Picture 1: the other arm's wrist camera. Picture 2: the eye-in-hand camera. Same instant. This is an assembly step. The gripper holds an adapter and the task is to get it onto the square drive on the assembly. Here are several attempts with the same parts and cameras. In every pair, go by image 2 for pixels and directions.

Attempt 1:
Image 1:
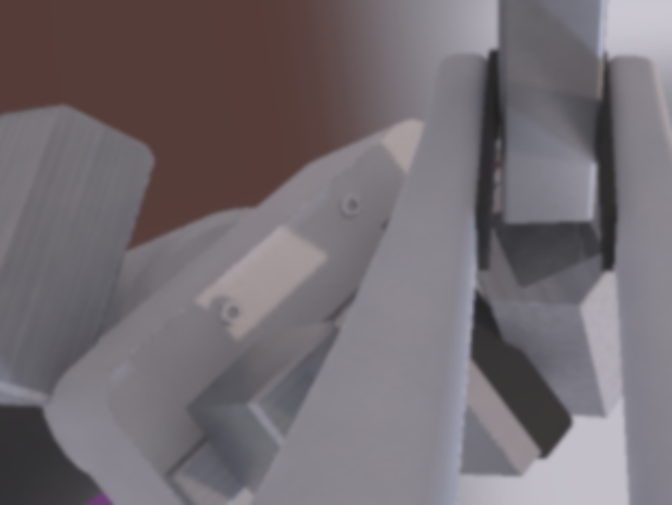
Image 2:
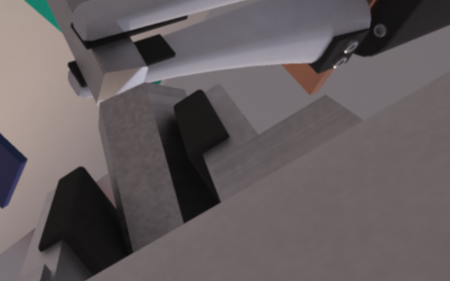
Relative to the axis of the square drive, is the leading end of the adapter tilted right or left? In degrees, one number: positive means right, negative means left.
12
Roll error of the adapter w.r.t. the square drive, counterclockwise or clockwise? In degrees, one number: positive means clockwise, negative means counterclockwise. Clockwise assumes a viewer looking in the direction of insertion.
19
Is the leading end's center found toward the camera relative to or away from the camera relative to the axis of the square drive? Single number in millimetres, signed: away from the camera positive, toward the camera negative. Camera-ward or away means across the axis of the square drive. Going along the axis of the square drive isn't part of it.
0.9
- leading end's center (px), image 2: [139, 108]
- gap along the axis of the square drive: 8.3 mm

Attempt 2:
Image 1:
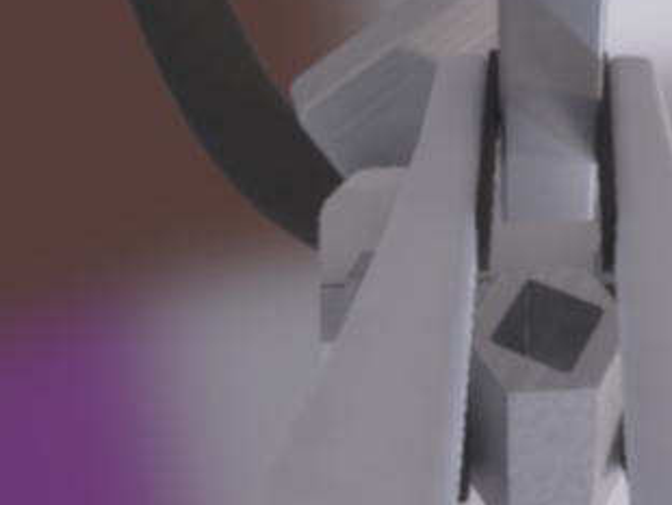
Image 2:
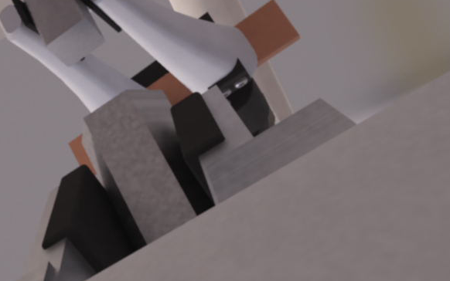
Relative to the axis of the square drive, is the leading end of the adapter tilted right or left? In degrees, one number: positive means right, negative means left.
-1
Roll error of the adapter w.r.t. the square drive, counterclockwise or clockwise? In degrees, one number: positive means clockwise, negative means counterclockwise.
-30
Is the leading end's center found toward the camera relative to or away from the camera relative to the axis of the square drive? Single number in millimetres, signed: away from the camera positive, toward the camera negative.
8.5
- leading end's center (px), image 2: [120, 116]
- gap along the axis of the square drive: 20.7 mm

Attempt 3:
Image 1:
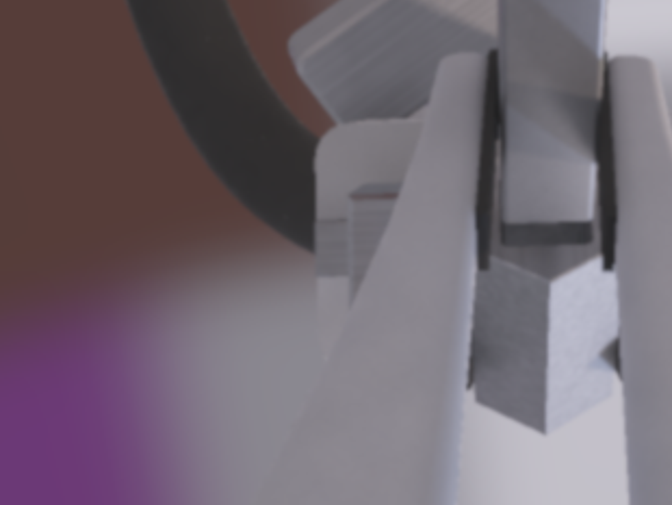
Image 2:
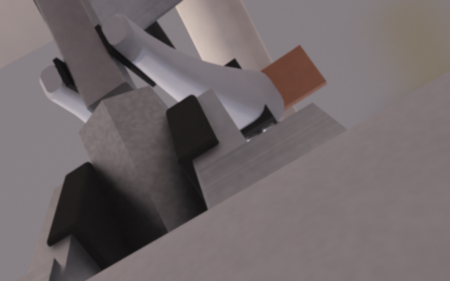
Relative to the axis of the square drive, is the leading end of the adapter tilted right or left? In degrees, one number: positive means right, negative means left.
0
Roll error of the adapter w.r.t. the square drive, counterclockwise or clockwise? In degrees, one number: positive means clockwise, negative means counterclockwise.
0
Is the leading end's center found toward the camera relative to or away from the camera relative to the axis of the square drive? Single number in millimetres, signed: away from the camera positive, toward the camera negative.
0.0
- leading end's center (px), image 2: [122, 118]
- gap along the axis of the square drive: 4.9 mm

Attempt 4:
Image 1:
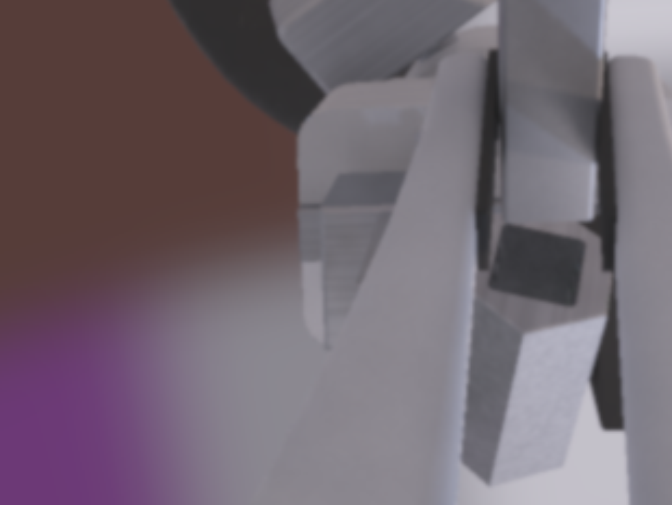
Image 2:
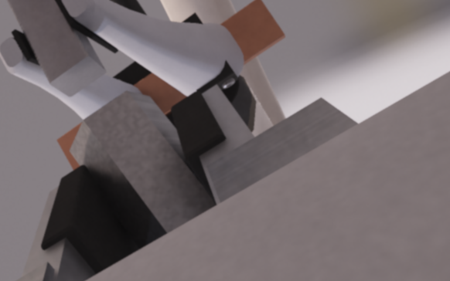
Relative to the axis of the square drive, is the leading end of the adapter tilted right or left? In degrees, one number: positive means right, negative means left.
-8
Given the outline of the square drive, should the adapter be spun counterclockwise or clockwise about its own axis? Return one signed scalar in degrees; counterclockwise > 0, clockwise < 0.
-12
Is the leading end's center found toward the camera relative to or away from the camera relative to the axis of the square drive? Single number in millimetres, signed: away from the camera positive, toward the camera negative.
1.9
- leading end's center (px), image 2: [109, 122]
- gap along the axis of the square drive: 14.6 mm

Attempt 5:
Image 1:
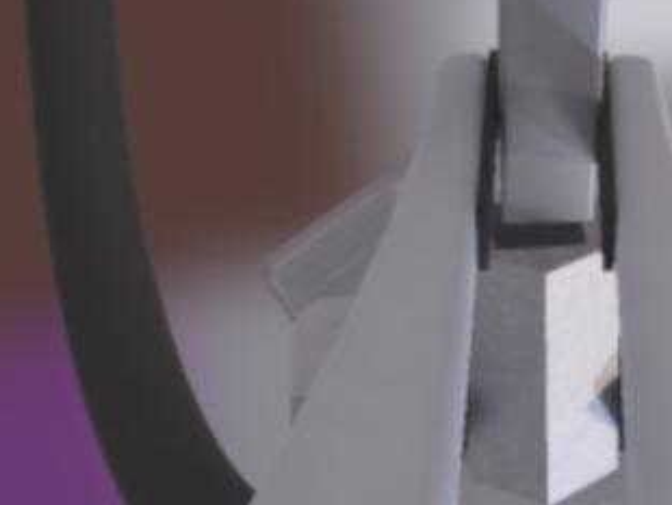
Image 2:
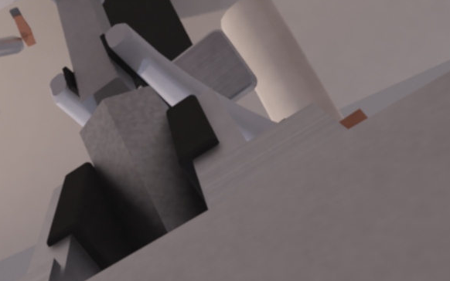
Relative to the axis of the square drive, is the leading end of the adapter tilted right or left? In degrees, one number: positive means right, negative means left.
-6
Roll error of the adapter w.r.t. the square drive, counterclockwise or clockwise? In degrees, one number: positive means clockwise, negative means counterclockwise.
3
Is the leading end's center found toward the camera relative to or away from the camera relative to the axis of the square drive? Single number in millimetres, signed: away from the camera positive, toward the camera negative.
0.8
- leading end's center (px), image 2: [123, 118]
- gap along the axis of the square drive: 6.4 mm
